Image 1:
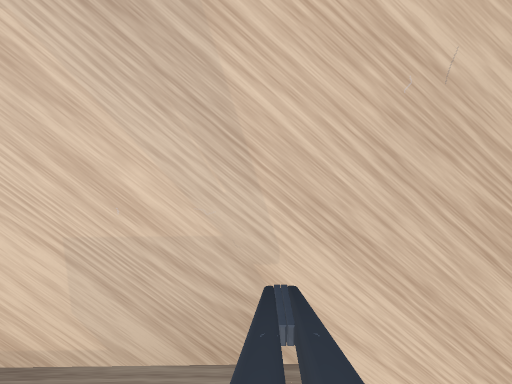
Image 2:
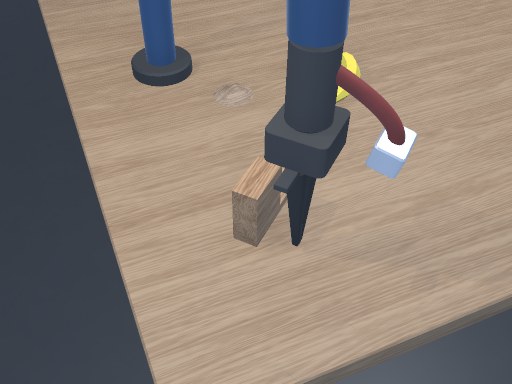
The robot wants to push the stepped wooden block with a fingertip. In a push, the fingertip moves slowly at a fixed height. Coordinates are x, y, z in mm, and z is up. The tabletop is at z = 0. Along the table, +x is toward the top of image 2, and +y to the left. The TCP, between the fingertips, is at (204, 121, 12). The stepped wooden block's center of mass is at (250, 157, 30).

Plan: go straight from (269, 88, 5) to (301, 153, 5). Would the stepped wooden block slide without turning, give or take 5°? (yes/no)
no
